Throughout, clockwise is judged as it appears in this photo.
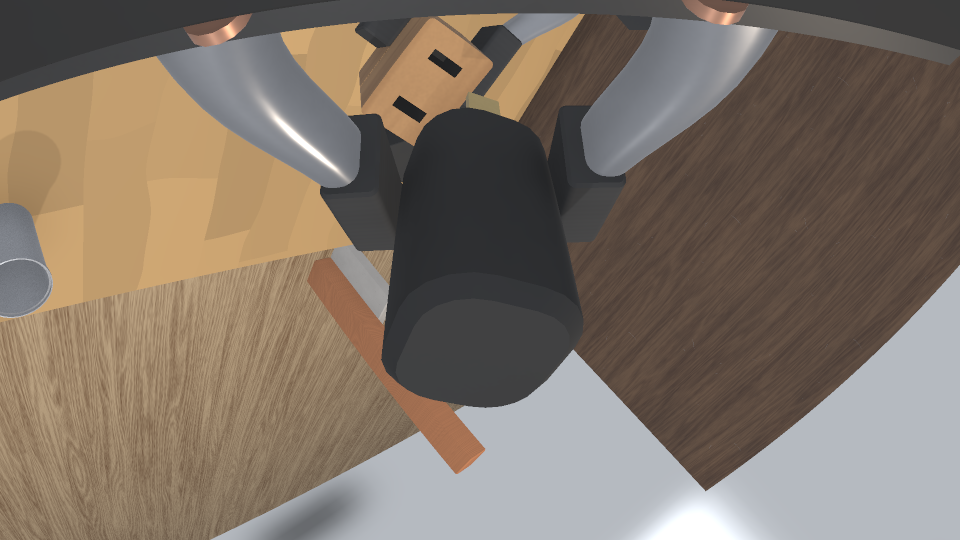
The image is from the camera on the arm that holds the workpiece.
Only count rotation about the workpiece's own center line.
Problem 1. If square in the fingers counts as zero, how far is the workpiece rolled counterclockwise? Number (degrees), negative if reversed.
-23
